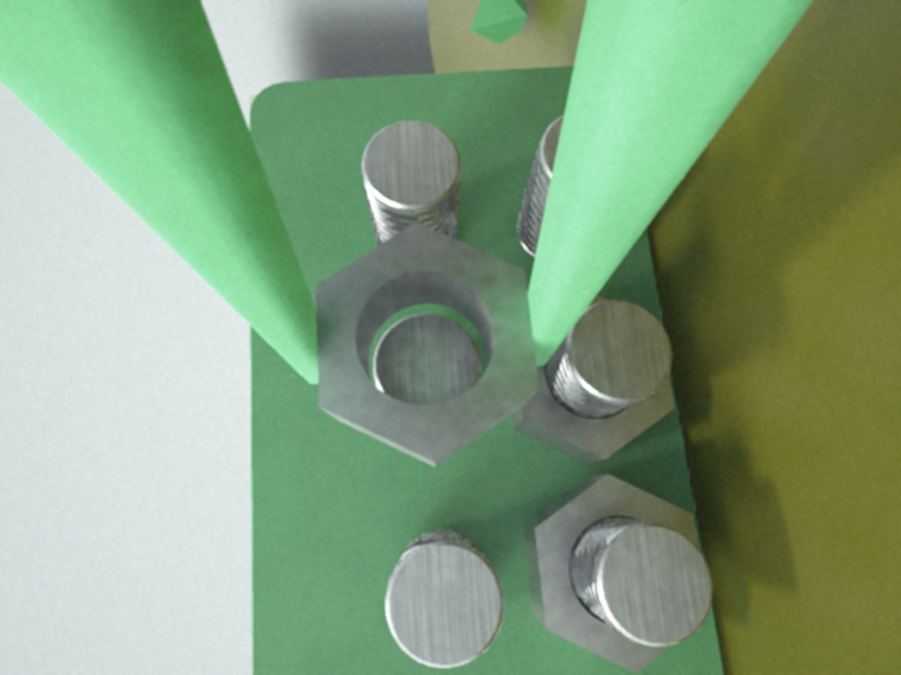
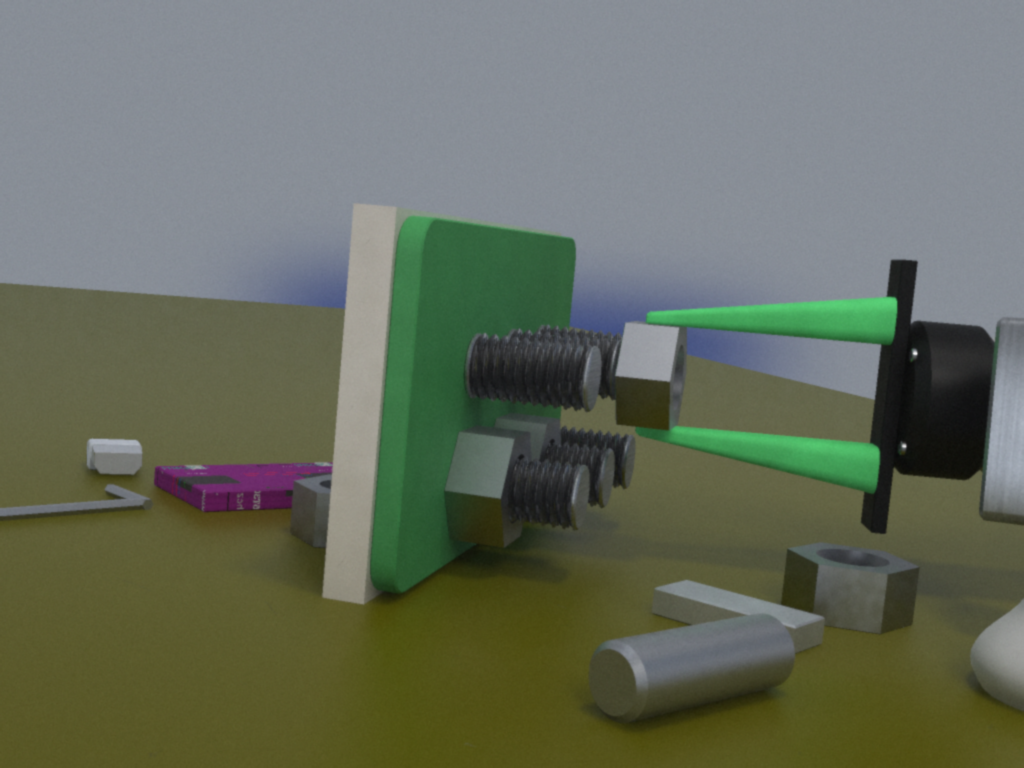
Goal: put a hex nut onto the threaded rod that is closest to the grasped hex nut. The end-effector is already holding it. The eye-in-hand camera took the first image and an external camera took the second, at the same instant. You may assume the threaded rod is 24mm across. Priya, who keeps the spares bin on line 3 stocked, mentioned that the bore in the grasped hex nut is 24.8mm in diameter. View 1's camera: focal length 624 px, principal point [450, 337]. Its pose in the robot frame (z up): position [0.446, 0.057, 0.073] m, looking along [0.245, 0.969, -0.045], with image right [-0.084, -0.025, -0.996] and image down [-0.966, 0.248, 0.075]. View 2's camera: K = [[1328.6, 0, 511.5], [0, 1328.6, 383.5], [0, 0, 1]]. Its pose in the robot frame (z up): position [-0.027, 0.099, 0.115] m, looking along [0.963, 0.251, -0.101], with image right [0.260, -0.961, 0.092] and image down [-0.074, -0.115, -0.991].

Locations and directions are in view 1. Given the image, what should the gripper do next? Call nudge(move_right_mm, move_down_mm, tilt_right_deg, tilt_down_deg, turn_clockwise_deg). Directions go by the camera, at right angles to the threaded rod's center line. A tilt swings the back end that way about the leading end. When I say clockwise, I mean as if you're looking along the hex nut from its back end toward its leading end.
nudge(-0.3, 0.3, 1, 0, 0)

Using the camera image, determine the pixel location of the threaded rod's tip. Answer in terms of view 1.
[426, 363]

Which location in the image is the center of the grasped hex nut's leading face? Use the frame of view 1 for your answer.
[427, 360]

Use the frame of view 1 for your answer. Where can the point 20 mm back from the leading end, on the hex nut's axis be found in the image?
[425, 336]

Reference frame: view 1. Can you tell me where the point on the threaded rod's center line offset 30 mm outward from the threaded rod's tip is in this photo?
[424, 326]

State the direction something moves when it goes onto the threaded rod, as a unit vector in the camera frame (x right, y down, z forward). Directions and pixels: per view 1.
[-0.03, 0.25, 0.97]

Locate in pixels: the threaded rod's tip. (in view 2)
[619, 370]

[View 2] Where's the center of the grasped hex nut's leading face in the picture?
[625, 371]

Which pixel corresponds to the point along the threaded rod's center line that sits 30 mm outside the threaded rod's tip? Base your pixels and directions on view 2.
[697, 379]

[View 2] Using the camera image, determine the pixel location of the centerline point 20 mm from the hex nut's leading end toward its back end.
[677, 377]

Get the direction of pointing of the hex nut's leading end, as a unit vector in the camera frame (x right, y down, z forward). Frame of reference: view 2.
[-0.96, -0.10, 0.25]

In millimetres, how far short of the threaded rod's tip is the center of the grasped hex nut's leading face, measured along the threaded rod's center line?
2 mm

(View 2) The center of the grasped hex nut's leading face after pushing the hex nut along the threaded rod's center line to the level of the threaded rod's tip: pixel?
[619, 371]

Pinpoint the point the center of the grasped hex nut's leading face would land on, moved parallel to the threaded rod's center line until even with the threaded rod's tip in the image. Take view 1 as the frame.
[427, 362]
